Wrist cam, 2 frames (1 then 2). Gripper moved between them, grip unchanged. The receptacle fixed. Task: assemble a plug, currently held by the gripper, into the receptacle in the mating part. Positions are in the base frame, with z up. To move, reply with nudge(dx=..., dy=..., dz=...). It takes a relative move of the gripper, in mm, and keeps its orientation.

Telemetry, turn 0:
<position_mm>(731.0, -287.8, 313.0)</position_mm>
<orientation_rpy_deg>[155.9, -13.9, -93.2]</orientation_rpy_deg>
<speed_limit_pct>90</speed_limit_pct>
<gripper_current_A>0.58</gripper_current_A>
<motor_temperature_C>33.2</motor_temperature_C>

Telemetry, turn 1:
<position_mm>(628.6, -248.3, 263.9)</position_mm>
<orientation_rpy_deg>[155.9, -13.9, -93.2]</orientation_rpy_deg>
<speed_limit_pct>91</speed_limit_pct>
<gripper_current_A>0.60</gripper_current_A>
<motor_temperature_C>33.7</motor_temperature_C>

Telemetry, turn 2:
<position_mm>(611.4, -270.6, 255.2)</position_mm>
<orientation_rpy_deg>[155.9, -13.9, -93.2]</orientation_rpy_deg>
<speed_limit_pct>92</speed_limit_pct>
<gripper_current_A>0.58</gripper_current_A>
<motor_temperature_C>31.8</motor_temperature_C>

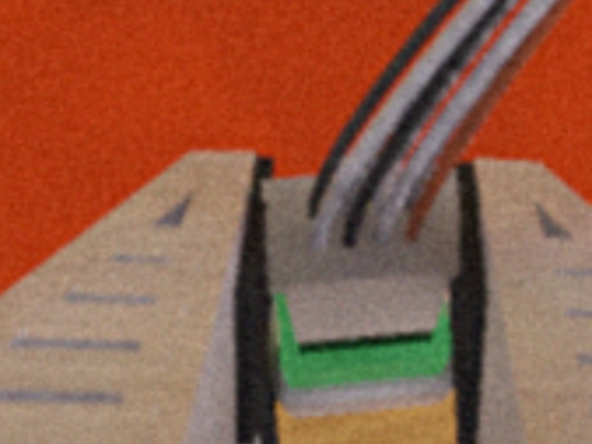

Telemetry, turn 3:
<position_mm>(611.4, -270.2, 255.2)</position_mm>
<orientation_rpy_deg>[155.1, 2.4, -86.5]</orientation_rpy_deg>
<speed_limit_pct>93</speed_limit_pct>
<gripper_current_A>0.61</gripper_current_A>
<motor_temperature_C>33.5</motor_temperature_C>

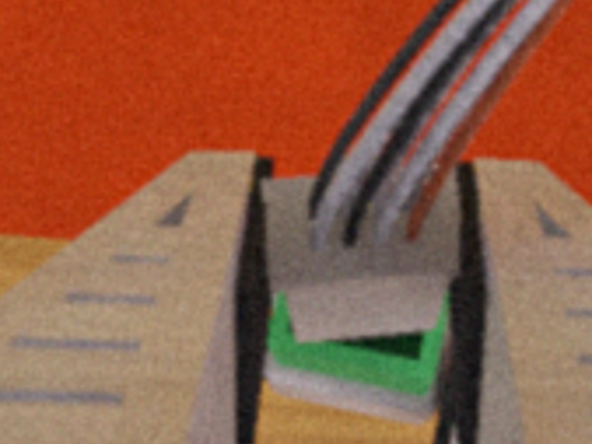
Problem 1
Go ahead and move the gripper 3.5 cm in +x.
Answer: nudge(dx=35.0, dy=0.0, dz=0.0)
